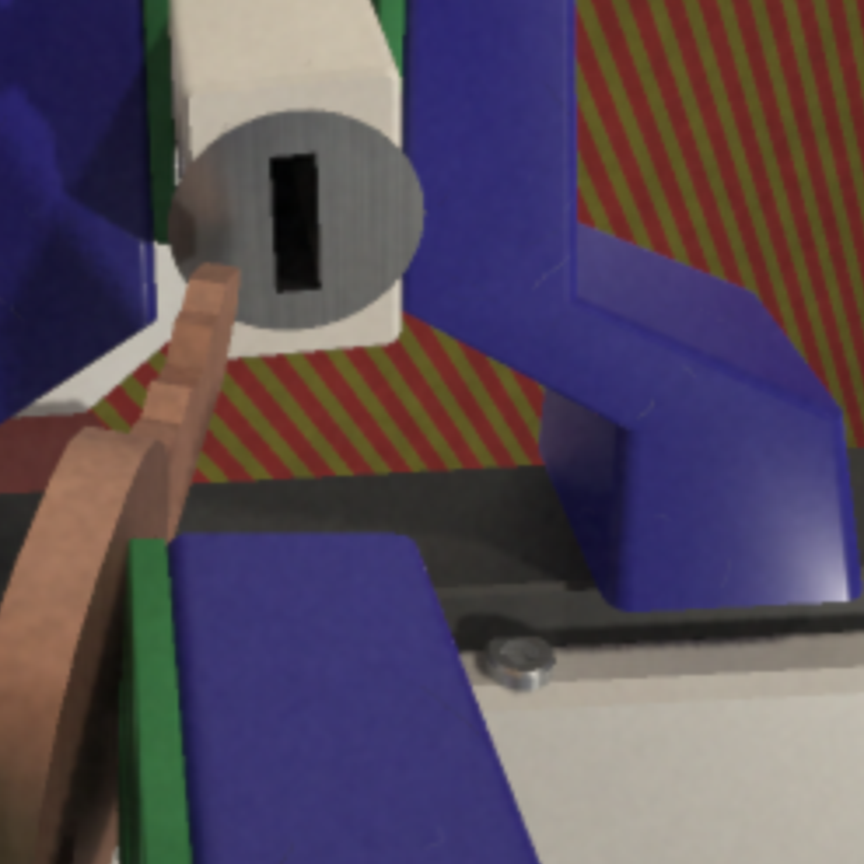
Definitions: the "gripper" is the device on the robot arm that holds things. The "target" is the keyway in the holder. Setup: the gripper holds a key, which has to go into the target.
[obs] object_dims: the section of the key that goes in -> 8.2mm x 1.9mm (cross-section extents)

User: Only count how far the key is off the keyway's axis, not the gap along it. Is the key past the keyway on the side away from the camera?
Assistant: Yes
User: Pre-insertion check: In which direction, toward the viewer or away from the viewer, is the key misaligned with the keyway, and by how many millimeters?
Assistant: Away from the viewer, 1 mm
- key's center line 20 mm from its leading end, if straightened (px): (257, 523)
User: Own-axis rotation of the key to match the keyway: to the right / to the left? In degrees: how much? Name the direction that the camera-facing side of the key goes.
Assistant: 7 deg left
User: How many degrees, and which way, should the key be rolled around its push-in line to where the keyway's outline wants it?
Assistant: 7° counterclockwise.
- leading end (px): (221, 283)
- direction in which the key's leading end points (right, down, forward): [0.26, -0.58, 0.78]
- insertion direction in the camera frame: [-0.01, -0.54, 0.84]
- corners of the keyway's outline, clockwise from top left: (268, 156), (316, 151), (321, 288), (275, 293)
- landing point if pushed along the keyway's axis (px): (217, 259)
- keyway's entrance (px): (295, 224)
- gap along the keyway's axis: 2 mm
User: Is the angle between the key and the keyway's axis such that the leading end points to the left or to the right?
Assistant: right
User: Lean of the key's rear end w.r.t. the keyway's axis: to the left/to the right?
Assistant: left
